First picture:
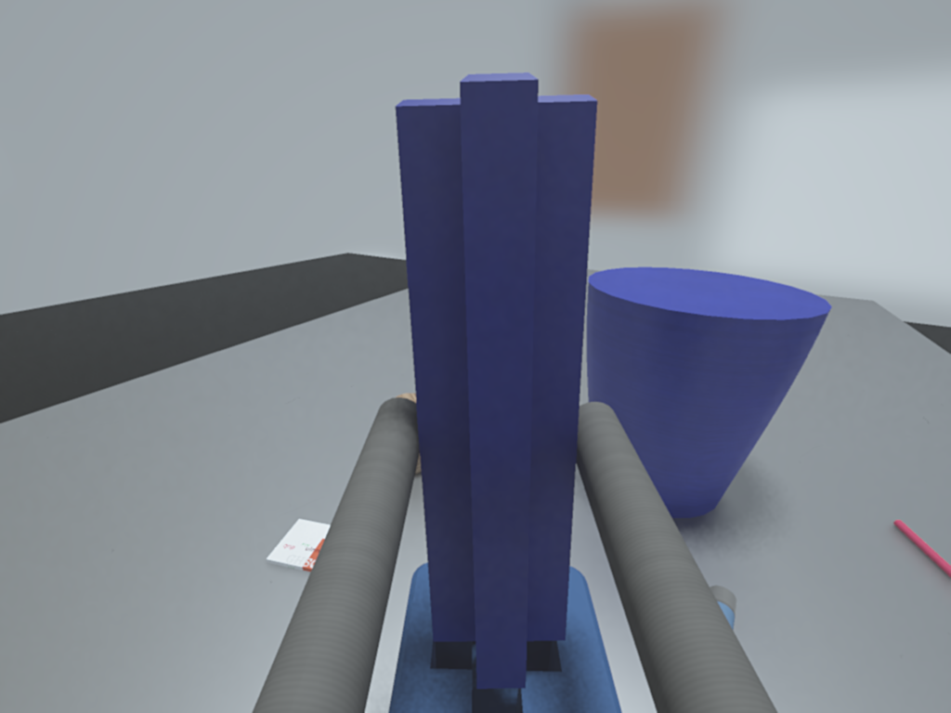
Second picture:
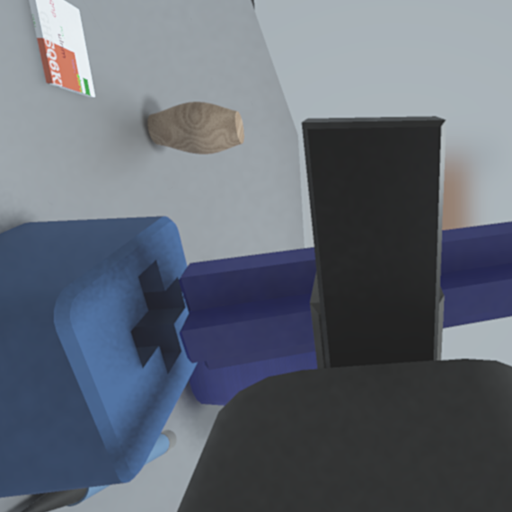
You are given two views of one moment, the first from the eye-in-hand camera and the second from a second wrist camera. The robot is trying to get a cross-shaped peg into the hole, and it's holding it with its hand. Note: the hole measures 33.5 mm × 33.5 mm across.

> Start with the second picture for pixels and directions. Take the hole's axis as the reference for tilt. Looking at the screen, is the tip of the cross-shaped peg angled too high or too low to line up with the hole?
Too low

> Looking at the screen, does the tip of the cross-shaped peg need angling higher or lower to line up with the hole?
Higher

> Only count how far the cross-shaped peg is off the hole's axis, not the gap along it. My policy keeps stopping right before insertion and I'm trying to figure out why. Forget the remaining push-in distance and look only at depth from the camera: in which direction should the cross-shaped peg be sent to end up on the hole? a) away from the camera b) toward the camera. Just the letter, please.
a

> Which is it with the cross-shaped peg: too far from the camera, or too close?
Too close to the camera, 0.7 mm.

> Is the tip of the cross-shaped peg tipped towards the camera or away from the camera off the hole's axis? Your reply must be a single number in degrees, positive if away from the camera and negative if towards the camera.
-3.4
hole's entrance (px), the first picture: (495, 645)
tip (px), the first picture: (498, 624)
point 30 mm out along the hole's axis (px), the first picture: (500, 564)
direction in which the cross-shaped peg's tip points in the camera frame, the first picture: [0.02, 0.95, 0.30]
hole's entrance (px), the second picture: (162, 317)
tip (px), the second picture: (195, 317)
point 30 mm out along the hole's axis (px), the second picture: (263, 310)
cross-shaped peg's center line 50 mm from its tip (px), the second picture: (358, 293)
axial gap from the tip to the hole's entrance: 10.0 mm
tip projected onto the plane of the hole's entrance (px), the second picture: (161, 320)
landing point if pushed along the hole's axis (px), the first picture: (496, 649)

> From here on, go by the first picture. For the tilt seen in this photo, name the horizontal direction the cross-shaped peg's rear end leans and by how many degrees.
Left, 3.0°

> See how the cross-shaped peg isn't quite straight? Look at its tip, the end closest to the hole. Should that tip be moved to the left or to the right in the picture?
Left
